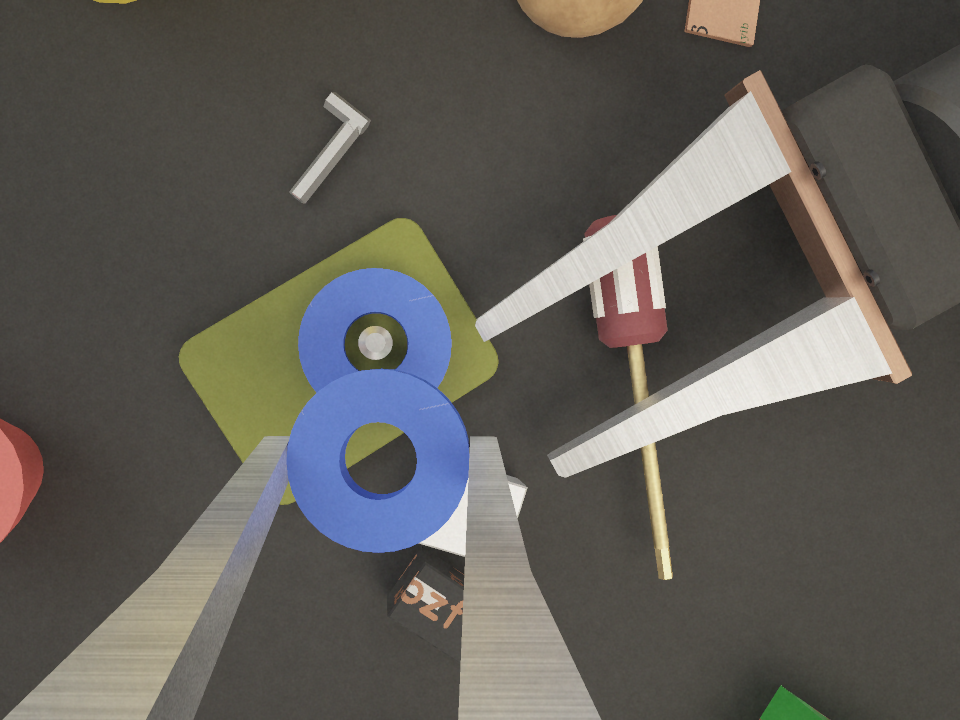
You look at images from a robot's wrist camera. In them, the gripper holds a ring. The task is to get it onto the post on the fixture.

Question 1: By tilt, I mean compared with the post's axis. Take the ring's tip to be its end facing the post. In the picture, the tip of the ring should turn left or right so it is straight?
left

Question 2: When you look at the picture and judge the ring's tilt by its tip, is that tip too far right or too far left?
The tip is too far right.

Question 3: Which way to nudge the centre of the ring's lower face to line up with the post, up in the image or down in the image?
Up

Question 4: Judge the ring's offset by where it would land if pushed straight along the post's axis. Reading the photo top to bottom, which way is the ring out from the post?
Toward the bottom
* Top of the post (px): (375, 342)
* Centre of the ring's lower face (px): (382, 456)
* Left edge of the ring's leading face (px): (294, 456)
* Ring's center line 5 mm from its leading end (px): (379, 459)
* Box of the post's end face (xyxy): [365, 332, 385, 352]
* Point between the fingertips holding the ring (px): (382, 447)
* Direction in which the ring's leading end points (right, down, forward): [0.01, -0.01, 1.00]

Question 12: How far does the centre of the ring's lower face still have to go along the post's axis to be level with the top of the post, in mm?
Hard to tell when looking along the axis: probably 11 to 31 mm. A look from the side would settle it.
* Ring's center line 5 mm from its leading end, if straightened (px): (382, 459)
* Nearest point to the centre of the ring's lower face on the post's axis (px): (374, 341)
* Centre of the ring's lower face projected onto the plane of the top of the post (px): (382, 449)
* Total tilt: 8°
